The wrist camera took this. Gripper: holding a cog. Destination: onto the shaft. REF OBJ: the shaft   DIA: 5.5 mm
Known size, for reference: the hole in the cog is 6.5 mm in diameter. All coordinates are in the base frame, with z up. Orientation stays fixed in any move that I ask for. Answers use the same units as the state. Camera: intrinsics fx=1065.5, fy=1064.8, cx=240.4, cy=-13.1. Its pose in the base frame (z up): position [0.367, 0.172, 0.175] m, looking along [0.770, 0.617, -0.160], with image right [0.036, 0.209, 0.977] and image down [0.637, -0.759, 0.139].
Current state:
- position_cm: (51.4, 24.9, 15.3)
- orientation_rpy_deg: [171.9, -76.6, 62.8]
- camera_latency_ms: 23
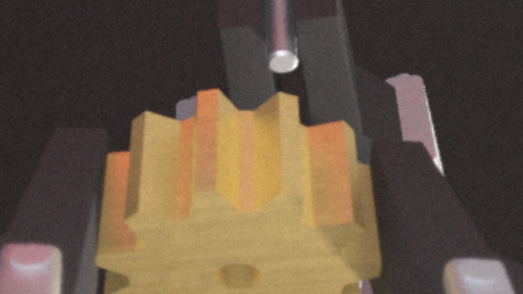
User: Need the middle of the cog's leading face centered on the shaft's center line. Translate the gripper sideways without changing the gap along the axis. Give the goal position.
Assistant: (51.9, 25.0, 16.1)

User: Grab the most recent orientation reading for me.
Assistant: [171.9, -76.6, 62.8]

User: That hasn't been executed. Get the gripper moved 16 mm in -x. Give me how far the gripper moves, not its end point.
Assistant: (-1.6, 0.0, 0.0)
